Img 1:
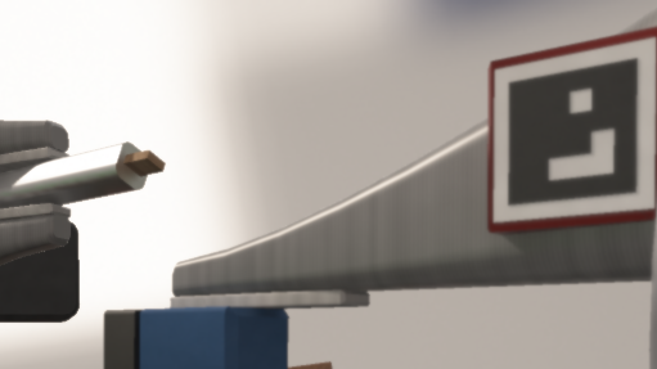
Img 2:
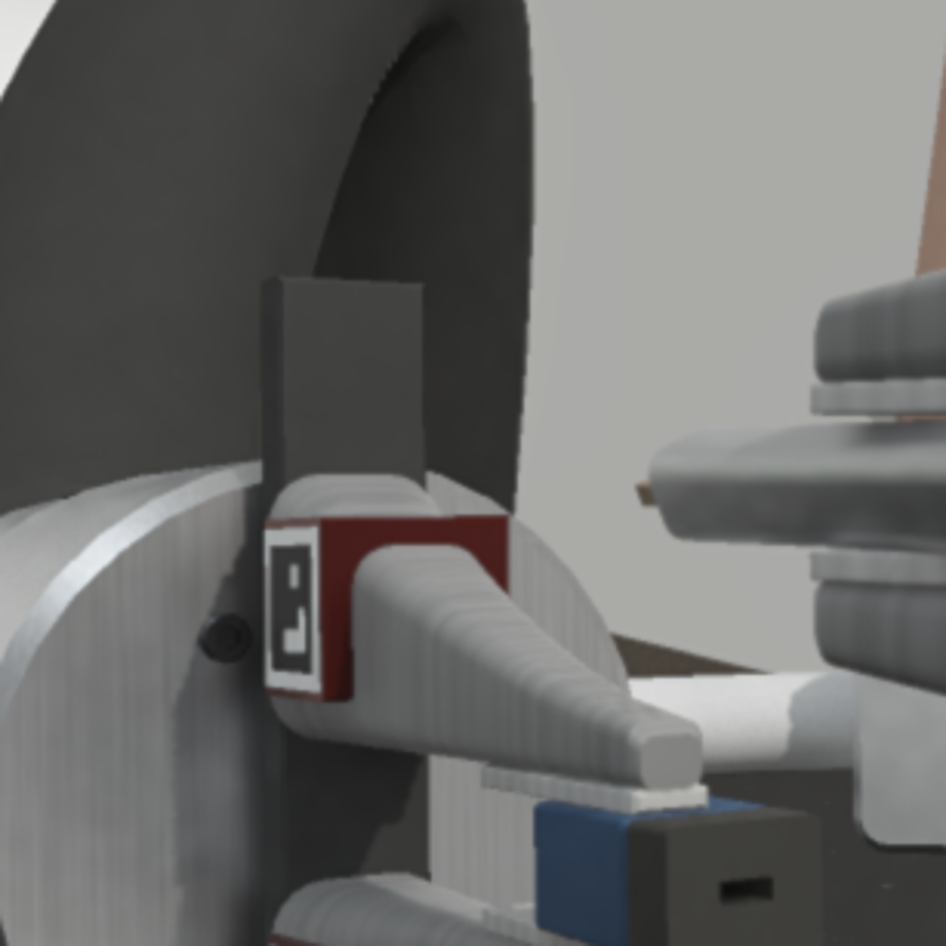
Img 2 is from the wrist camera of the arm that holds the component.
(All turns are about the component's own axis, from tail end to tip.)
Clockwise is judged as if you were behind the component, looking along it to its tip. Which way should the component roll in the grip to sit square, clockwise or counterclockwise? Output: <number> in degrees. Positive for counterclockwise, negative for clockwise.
-23.0

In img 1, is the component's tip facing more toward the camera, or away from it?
toward

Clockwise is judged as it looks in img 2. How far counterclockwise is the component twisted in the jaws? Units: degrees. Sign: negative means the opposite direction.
23.0

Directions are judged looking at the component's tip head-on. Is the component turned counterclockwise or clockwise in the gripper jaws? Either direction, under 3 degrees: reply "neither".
clockwise
